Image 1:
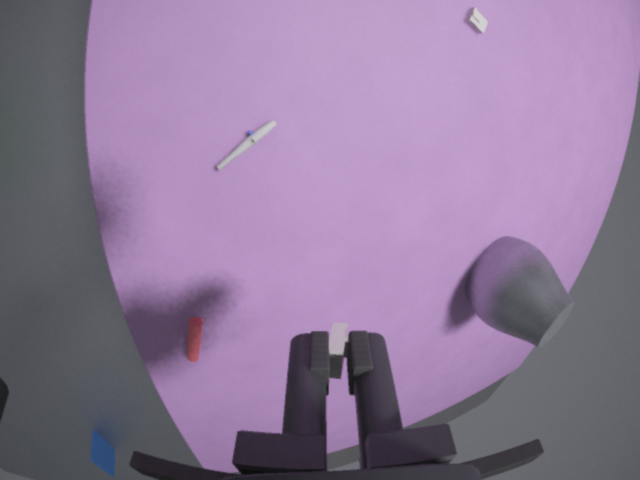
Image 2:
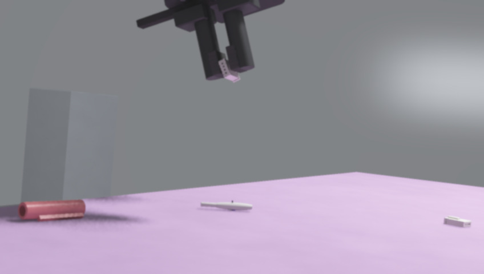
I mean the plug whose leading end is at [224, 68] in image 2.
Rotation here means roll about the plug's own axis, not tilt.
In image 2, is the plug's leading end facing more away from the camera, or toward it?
toward
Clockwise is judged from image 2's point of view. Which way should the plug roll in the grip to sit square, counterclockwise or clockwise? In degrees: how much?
clockwise, 10.1°
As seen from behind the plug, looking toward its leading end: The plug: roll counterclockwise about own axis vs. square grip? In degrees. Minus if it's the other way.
-10.1
